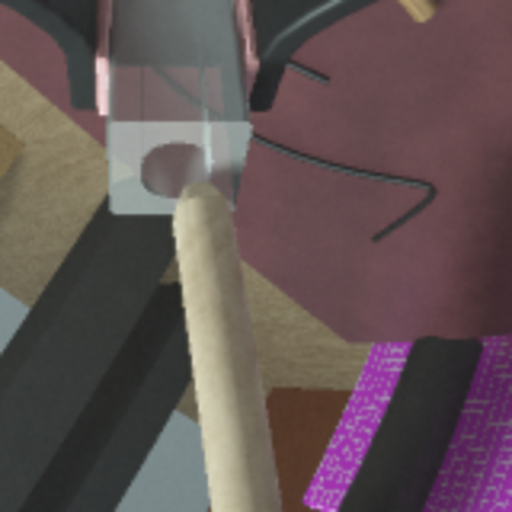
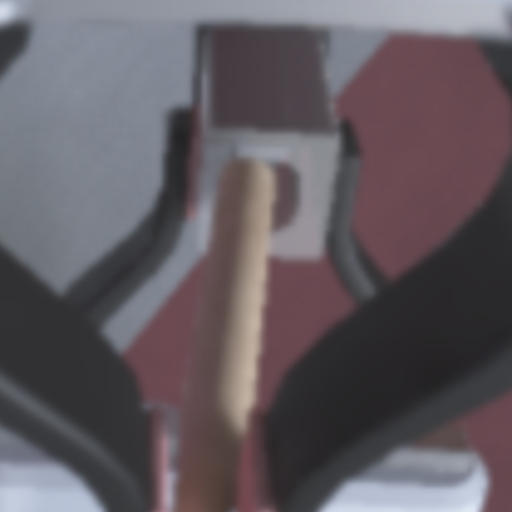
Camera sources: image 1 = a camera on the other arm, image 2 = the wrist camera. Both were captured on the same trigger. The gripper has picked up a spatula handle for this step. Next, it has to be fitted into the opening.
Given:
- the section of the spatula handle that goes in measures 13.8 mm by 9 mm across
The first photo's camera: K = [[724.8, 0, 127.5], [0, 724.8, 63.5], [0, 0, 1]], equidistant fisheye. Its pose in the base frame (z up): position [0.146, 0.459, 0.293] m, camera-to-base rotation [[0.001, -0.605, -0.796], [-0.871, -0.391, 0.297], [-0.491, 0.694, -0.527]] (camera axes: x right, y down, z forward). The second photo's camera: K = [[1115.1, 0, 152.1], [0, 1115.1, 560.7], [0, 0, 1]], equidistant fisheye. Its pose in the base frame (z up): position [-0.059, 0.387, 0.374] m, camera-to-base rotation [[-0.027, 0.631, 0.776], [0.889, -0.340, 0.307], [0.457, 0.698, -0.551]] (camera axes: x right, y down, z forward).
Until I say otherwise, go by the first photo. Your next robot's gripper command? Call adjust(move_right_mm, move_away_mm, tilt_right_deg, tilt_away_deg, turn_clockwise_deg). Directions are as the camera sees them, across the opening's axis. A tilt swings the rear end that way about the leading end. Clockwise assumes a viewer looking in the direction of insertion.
adjust(-3.4, -4.9, -5, -4, 0)
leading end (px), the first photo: (197, 194)
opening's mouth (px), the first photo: (176, 171)
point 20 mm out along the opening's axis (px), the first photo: (180, 282)
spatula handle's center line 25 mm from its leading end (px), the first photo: (220, 336)
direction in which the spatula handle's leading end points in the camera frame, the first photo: [-0.09, -0.78, 0.62]
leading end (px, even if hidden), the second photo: (246, 179)
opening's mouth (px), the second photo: (266, 196)
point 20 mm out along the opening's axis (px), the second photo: (271, 273)
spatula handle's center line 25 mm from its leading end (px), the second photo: (235, 268)
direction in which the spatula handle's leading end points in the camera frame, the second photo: [0.13, -0.78, 0.61]
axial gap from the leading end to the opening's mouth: 1.5 mm
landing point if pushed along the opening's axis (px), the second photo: (246, 174)
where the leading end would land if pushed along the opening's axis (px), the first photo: (197, 186)
